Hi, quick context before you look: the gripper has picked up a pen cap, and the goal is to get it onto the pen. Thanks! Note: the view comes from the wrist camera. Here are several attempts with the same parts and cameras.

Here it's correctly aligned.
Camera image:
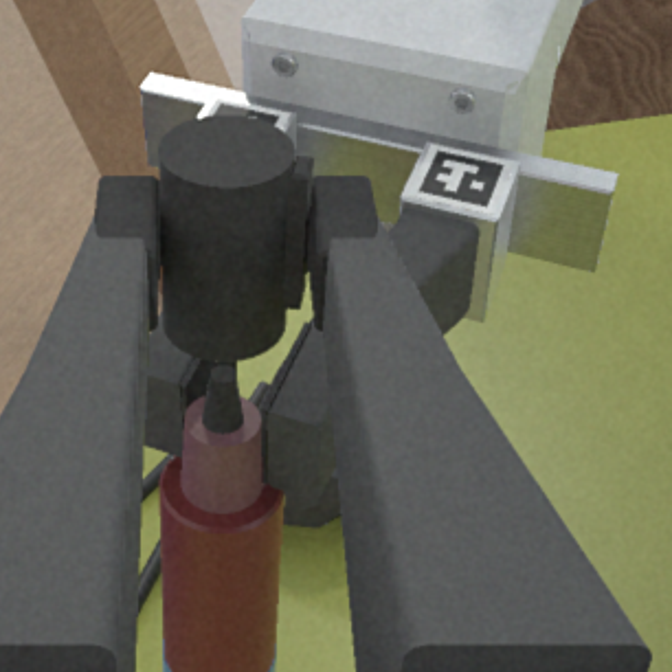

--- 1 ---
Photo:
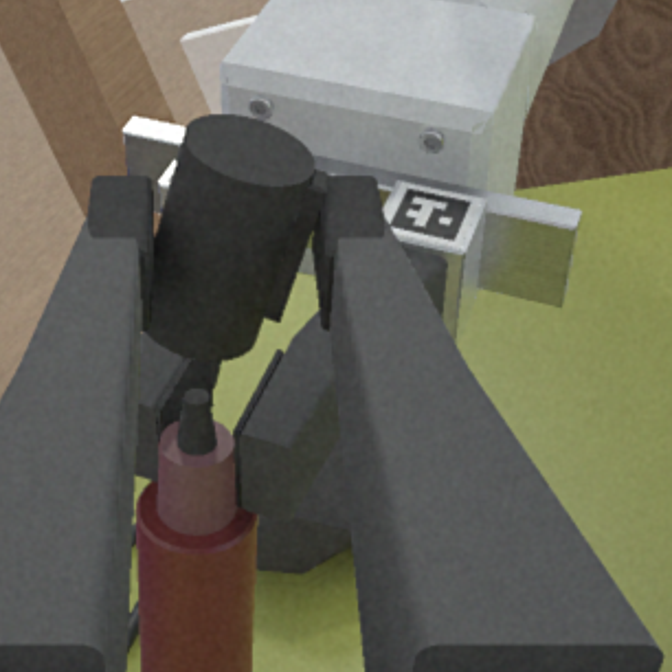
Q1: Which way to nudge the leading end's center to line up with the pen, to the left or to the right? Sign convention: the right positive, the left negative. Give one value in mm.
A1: 0.0
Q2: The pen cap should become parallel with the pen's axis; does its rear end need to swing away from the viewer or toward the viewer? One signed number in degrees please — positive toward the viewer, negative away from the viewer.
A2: 0
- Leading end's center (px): (196, 322)
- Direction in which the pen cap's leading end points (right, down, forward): [-0.24, 0.82, 0.52]

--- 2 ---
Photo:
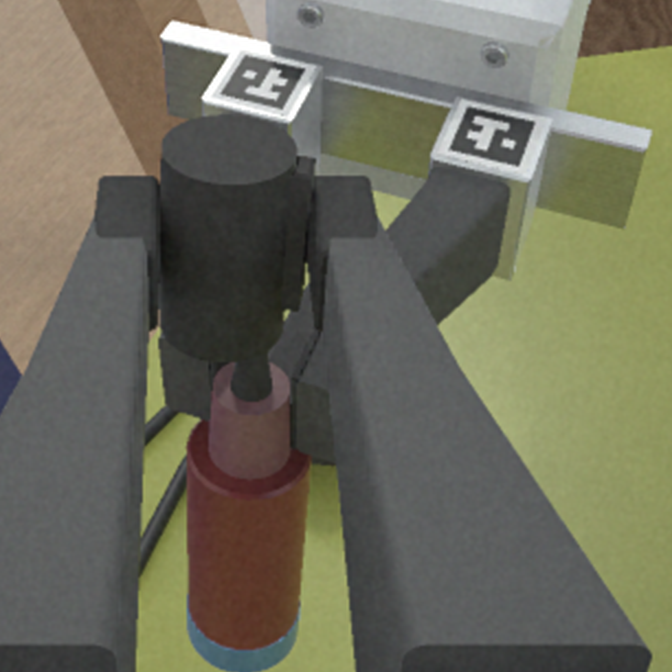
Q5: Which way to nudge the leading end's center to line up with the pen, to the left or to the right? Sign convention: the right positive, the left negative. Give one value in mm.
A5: +4.7
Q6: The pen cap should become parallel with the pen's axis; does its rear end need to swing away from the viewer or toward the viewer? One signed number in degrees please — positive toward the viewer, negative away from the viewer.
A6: +5
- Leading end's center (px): (221, 323)
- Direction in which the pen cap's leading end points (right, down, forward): [-0.03, 0.83, 0.56]

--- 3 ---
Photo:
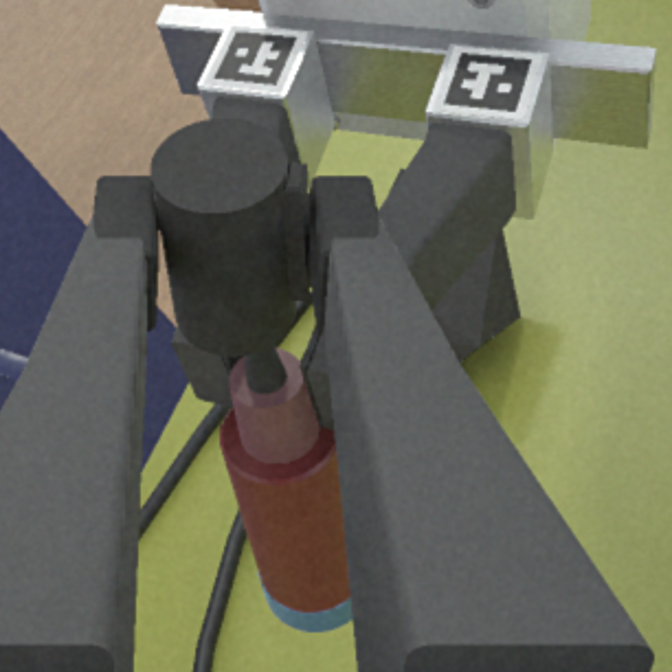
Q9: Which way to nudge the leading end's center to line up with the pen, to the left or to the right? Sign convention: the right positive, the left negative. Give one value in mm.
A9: +2.0
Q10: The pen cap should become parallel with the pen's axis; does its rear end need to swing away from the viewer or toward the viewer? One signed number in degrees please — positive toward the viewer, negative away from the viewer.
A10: -2
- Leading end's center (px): (235, 309)
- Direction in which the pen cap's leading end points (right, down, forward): [0.10, 0.69, 0.72]

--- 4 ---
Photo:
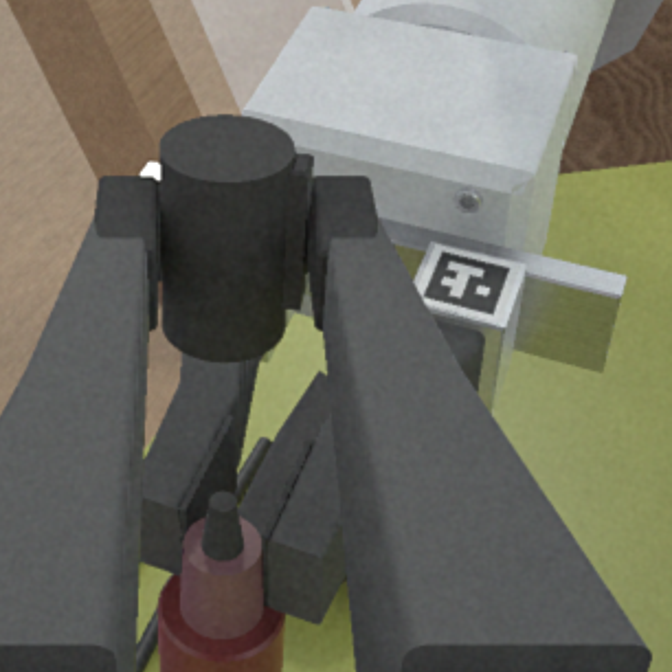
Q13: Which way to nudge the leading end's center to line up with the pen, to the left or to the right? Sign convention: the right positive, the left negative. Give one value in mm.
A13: +0.3
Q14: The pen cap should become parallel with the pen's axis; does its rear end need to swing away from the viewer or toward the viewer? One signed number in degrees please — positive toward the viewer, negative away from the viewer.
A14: +2
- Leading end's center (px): (223, 324)
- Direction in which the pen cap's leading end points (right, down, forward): [0.00, 0.84, 0.55]

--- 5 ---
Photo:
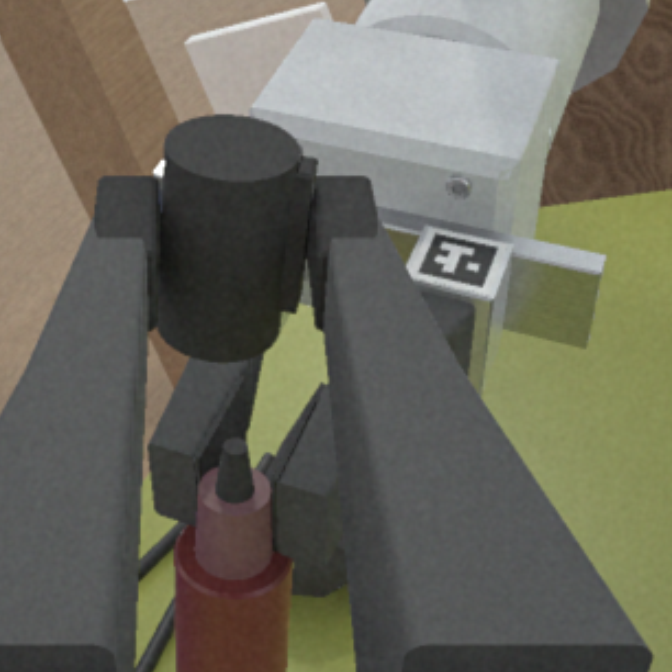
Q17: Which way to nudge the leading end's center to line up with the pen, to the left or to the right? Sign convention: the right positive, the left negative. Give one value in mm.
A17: +2.9
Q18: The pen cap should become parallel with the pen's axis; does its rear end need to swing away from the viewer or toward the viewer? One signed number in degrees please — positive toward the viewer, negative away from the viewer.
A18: 0
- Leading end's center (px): (217, 324)
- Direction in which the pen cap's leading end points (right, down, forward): [-0.06, 0.84, 0.54]

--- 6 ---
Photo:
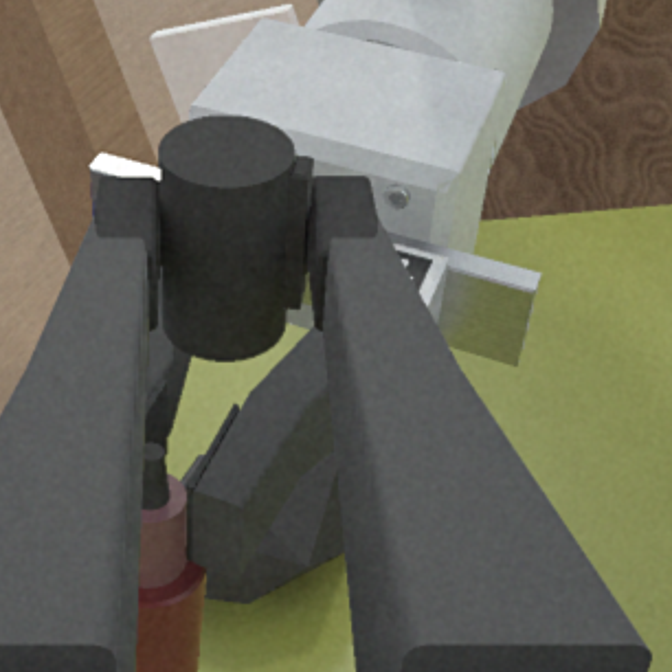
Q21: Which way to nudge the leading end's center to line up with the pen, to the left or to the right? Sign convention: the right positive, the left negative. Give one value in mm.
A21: -9.4
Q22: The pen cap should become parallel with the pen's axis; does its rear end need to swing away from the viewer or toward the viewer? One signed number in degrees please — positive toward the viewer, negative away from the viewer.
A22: -3
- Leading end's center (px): (224, 322)
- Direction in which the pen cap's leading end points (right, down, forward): [0.00, 0.81, 0.58]

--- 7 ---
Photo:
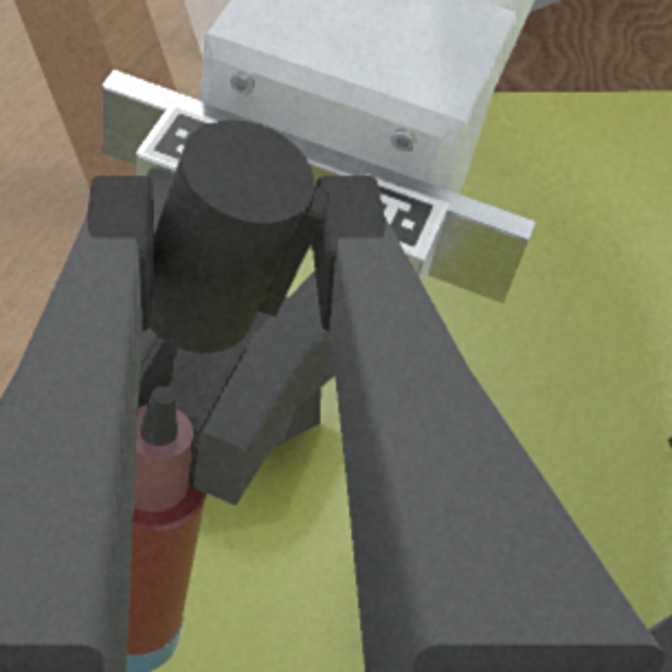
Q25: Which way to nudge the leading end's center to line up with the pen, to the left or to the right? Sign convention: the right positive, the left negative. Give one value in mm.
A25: -2.6
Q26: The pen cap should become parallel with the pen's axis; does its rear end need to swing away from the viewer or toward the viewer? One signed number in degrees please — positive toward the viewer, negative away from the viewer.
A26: -6
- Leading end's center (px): (195, 303)
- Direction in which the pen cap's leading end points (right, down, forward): [-0.24, 0.64, 0.73]
